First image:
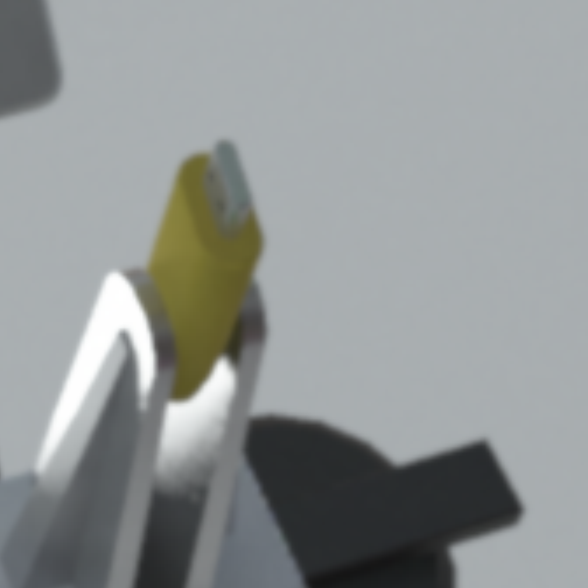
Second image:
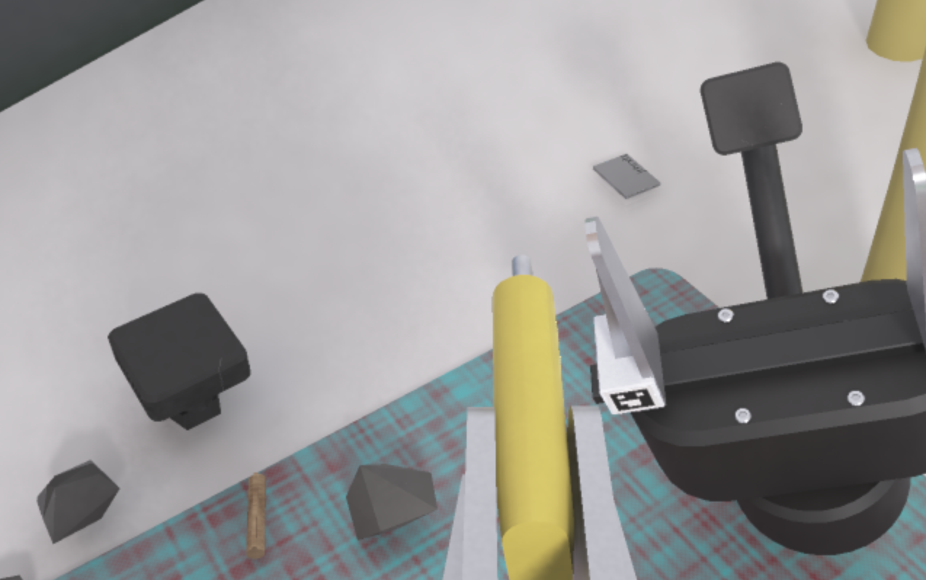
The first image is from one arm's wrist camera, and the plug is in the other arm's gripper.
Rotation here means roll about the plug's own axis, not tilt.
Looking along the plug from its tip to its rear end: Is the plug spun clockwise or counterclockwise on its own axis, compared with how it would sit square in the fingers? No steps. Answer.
clockwise
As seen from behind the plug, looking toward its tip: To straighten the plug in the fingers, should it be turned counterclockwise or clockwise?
clockwise
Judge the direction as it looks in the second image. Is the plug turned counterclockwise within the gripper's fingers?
yes
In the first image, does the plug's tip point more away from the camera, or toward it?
toward
